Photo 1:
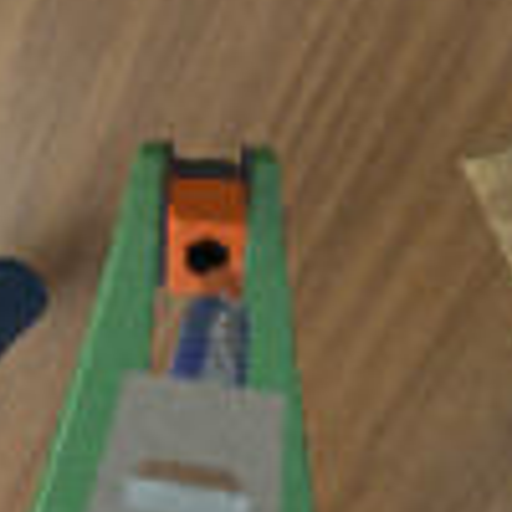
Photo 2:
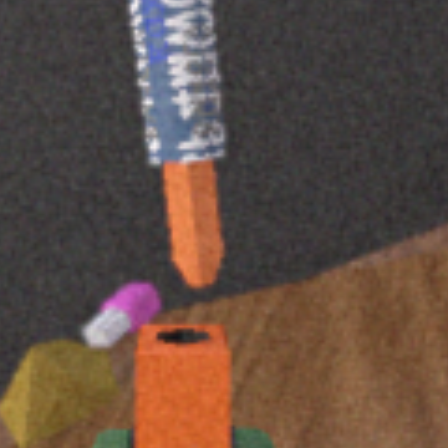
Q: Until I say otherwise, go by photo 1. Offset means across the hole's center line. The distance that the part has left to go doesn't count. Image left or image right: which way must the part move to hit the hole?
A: Image left
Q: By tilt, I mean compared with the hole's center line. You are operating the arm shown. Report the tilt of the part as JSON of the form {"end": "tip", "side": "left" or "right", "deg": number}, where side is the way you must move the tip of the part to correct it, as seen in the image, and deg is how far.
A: {"end": "tip", "side": "left", "deg": 6}
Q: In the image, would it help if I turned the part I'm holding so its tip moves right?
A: No
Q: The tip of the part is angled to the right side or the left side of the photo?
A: It is angled to the right side.
